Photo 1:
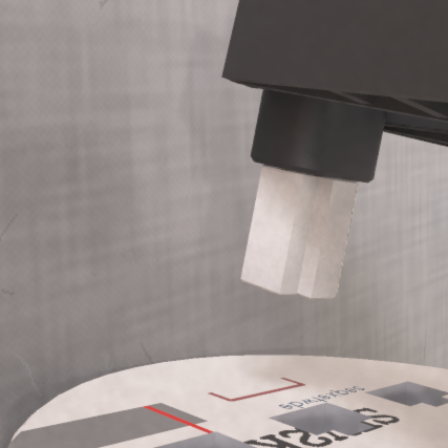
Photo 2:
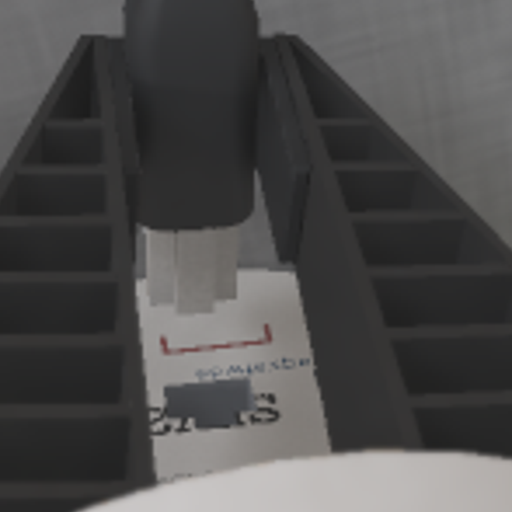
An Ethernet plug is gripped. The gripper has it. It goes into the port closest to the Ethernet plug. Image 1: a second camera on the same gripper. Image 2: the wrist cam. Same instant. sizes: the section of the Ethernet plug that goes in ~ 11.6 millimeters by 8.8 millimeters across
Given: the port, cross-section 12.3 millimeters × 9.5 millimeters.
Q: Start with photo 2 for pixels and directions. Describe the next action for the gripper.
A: Swing the Ethernet plug's tail end 5.7° to the far side, pivoting on its tip. Shift the Ethernet plug 2.2 mm right and 5.6 mm to the near side. Then guide it straight in.
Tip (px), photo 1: (289, 287)
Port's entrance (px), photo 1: (322, 417)
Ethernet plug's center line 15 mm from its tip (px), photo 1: (311, 172)
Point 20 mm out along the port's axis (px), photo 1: (337, 256)
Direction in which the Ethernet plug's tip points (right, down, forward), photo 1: [-0.19, 0.98, 0.03]
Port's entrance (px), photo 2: (209, 398)
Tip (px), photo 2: (190, 287)
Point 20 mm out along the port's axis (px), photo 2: (207, 283)
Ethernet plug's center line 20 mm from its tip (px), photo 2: (191, 171)
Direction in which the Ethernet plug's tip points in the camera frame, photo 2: [0.09, 0.79, 0.60]
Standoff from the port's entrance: 15.2 mm
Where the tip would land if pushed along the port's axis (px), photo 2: (193, 372)
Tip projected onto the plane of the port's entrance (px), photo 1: (278, 407)
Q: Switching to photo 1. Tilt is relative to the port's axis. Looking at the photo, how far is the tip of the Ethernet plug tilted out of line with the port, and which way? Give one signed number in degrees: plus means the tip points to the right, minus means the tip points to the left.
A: -5.5°
